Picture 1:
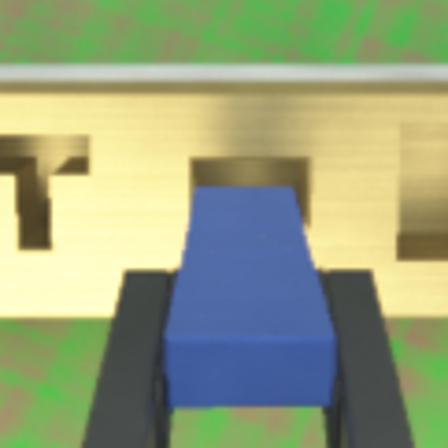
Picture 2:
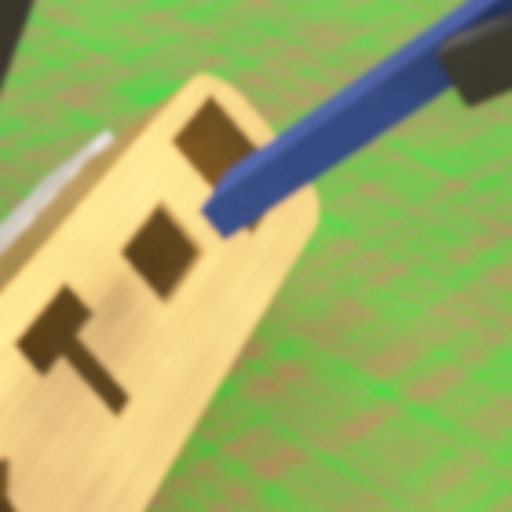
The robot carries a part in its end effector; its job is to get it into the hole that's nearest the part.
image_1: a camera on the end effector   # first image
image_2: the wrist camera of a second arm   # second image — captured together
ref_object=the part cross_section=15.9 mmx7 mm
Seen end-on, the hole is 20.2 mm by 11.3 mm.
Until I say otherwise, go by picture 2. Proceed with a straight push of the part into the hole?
Yes. It's lined up and straight, so slide it straight in.
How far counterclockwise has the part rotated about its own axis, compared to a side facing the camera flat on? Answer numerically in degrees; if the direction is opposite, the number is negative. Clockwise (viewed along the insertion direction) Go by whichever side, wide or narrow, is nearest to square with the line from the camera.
10
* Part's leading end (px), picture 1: (243,207)
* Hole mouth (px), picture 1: (250,193)
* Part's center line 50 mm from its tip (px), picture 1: (246,287)
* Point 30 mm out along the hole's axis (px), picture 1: (251,228)
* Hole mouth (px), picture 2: (164,251)
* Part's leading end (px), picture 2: (224,206)
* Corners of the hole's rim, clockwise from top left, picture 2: (163,203), (202,248), (165,301), (123,253)
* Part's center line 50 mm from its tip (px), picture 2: (452,48)
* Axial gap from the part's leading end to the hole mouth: 16.6 mm
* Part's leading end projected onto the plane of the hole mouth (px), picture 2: (159,251)
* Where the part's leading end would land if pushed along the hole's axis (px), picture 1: (243,190)
